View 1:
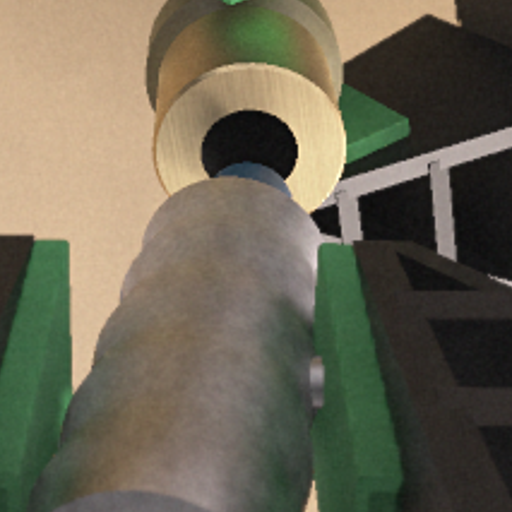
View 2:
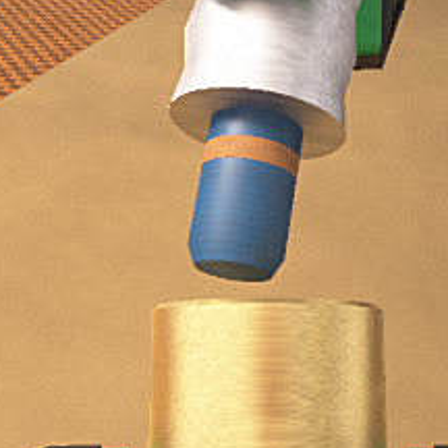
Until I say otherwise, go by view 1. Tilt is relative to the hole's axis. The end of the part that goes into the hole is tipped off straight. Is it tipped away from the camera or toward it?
away
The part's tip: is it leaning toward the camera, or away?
away
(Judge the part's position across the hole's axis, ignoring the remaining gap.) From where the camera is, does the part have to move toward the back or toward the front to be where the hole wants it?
front
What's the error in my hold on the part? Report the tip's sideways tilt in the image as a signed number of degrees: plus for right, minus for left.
8°
